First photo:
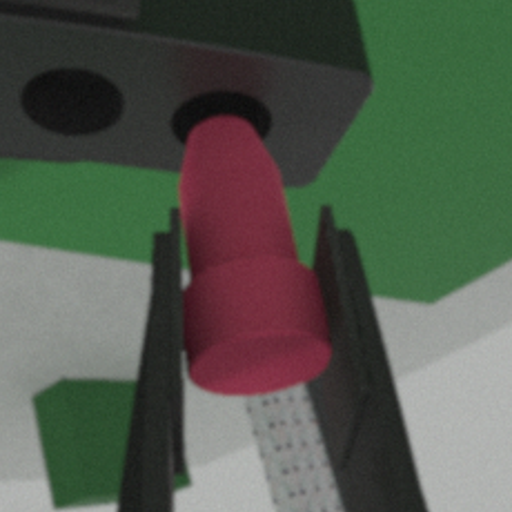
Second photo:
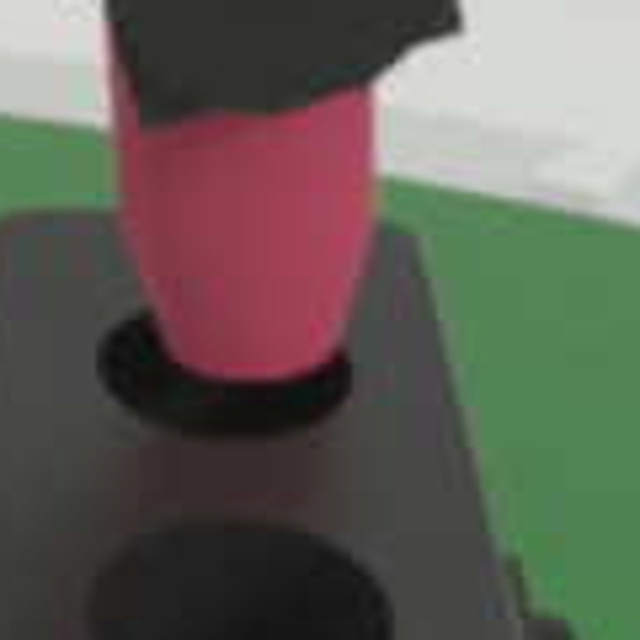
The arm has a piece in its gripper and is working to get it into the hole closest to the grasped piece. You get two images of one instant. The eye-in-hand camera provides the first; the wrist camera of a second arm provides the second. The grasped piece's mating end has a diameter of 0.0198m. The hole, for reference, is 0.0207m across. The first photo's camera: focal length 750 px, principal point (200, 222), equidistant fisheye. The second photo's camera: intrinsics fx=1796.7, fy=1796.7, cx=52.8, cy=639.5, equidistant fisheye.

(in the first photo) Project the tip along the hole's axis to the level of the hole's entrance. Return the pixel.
(221, 130)
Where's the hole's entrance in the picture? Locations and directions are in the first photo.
(221, 124)
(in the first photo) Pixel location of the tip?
(221, 139)
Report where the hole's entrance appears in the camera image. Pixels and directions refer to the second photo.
(225, 365)
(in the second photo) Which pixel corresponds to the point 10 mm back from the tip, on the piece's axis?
(248, 223)
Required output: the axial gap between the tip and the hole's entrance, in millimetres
2.3
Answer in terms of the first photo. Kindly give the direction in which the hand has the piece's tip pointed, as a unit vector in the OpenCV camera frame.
[-0.11, -0.80, 0.58]
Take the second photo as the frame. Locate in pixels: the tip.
(252, 337)
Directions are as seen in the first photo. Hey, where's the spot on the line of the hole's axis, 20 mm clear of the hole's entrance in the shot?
(225, 207)
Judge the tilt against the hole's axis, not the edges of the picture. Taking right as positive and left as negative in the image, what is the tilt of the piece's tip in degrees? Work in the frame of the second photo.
6°
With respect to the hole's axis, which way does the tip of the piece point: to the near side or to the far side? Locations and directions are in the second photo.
Near side
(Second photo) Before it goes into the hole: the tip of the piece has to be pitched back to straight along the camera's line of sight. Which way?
Away from the lens
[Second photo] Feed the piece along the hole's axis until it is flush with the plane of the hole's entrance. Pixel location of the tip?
(250, 362)
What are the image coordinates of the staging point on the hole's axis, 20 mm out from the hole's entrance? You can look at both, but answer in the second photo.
(240, 140)
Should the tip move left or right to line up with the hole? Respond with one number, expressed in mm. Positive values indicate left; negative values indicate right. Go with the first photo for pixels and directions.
-0.1
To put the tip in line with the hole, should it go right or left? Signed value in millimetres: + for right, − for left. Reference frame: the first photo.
0.1
